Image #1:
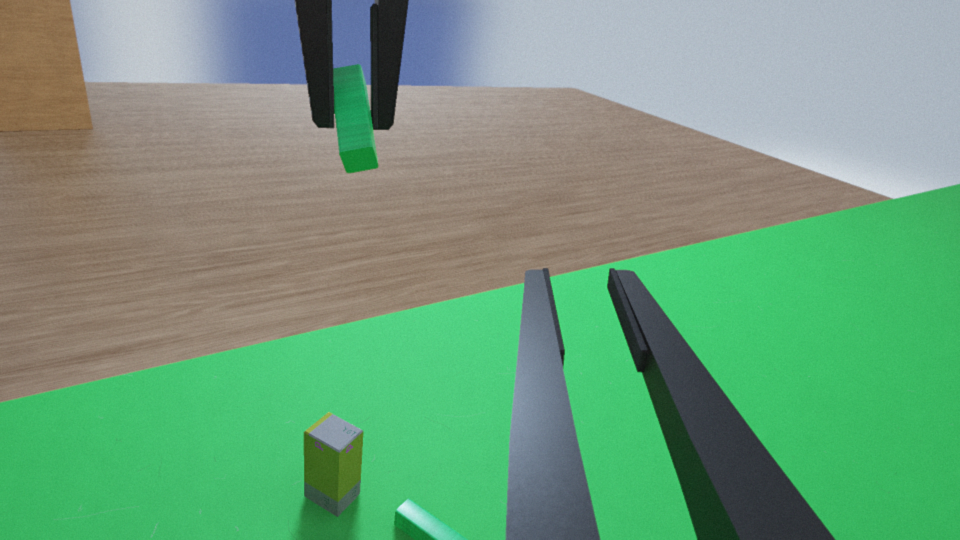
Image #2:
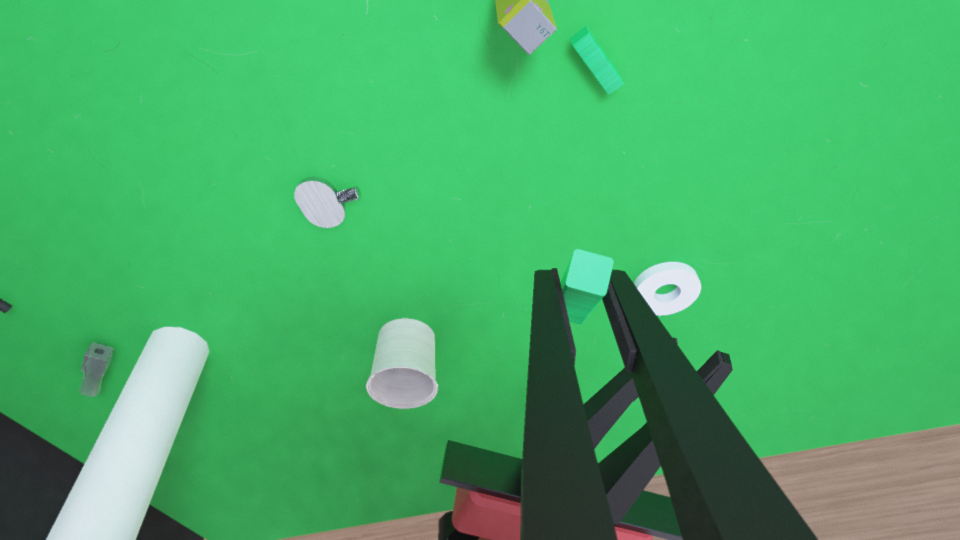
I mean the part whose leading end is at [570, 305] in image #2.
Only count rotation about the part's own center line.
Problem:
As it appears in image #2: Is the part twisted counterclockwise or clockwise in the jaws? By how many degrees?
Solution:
clockwise, 16.3°
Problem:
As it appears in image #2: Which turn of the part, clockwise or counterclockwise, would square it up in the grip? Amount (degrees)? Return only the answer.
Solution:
counterclockwise, 16.3°
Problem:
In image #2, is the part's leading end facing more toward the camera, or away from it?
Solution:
away
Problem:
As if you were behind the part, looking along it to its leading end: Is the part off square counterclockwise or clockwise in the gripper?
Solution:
clockwise
